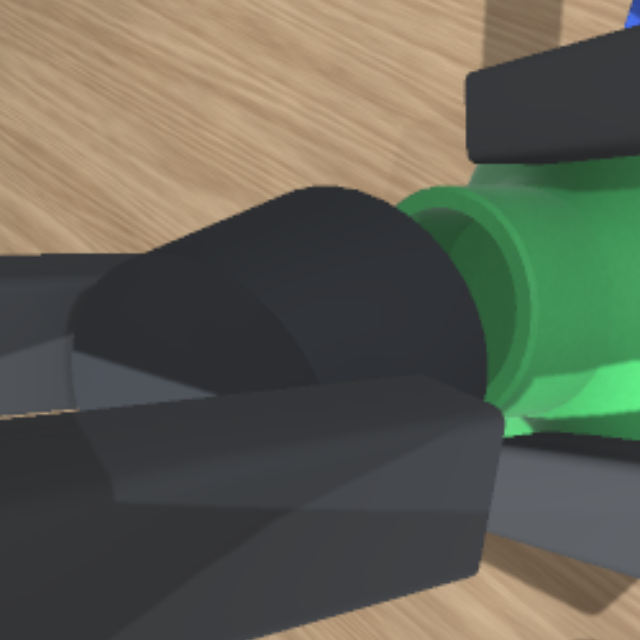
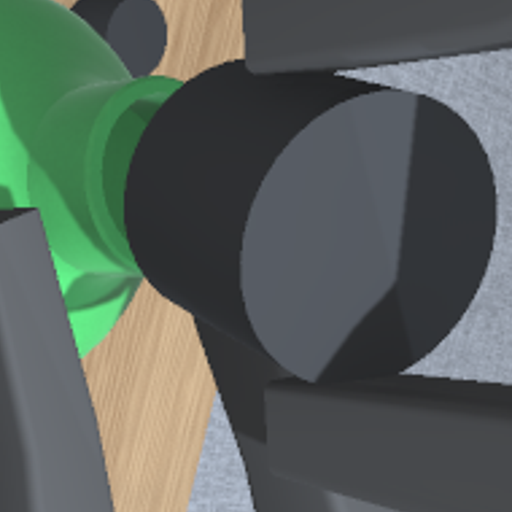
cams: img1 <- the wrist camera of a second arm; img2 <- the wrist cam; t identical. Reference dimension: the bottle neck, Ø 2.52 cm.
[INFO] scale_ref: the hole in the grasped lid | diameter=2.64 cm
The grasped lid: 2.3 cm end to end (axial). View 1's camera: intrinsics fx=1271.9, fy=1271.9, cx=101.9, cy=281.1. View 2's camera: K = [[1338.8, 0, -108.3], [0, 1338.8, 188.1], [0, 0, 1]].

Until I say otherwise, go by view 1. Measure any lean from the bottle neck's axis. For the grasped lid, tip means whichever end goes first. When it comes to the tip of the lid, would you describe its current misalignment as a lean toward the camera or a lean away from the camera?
Away
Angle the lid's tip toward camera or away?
toward
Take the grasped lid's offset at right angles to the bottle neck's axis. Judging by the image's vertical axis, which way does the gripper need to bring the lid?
Up
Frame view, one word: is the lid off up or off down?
down
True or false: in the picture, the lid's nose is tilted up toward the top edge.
True
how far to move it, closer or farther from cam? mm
farther, 1.3 mm
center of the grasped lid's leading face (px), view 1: (348, 334)
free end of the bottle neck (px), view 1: (438, 305)
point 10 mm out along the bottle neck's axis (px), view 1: (367, 310)
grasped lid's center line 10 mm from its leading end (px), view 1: (286, 369)
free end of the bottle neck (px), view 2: (165, 176)
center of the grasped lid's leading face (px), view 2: (240, 188)
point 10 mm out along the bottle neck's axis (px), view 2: (224, 172)
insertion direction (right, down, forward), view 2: [-0.52, 0.03, 0.85]
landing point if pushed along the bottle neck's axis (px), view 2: (156, 192)
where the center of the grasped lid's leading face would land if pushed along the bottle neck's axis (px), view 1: (449, 326)
